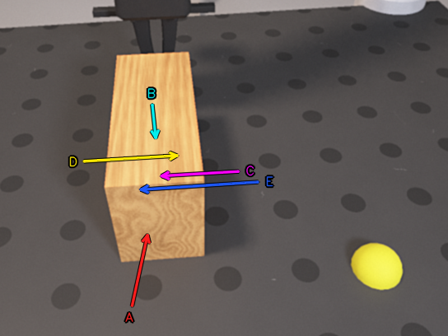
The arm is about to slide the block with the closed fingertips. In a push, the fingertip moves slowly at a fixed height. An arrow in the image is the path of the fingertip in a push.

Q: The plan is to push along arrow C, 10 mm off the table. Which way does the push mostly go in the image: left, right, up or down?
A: left

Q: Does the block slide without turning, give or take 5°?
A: Yes
